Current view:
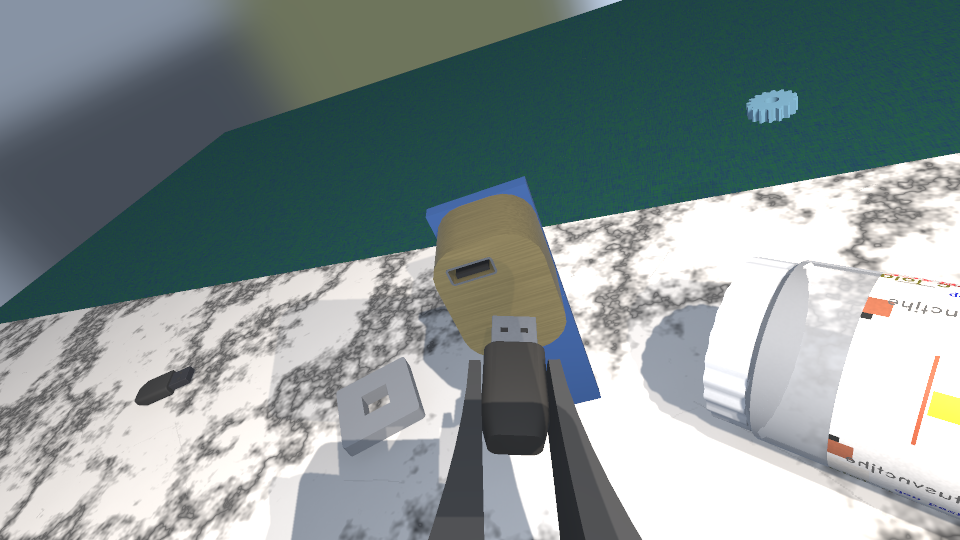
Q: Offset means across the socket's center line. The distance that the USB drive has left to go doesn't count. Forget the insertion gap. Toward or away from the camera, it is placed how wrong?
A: Too far away from the camera
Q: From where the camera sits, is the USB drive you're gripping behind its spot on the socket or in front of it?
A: Behind
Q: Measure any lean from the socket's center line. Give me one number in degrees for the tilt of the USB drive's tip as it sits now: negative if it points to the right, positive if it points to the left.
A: -3°
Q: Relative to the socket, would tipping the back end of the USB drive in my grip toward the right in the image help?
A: Yes
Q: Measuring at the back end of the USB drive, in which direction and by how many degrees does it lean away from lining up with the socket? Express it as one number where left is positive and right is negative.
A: +3°
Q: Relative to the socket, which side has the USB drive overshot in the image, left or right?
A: Right
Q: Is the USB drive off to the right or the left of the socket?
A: It's off to the right.
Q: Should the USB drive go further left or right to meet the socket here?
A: left
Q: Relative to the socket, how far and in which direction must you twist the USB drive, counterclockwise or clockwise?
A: Twist it 20° counterclockwise.
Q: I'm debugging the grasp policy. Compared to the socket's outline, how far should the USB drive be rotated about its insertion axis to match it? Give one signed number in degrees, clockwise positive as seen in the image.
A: -20°
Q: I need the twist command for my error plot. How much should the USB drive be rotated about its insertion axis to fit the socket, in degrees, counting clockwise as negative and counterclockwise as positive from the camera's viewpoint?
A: 20°
